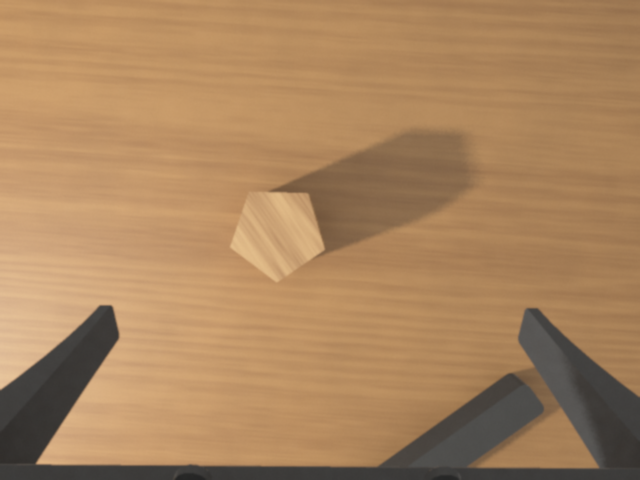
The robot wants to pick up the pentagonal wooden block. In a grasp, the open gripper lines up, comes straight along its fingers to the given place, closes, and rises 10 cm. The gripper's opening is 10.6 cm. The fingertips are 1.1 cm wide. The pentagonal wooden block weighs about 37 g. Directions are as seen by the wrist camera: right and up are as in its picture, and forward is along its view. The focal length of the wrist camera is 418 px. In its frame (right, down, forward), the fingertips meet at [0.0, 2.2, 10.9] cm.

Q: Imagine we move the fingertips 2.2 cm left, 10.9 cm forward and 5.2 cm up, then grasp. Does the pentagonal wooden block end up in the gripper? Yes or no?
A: Yes

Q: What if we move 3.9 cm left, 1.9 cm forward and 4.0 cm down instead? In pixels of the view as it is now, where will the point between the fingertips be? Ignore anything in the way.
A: [193, 438]

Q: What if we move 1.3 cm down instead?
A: [318, 371]

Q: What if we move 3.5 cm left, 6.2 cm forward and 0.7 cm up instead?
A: [232, 274]

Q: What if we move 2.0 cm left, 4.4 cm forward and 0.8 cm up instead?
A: [264, 278]

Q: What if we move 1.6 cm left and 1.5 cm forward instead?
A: [265, 312]

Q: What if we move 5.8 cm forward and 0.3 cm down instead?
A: [319, 300]

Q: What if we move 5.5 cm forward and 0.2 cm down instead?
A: [319, 298]
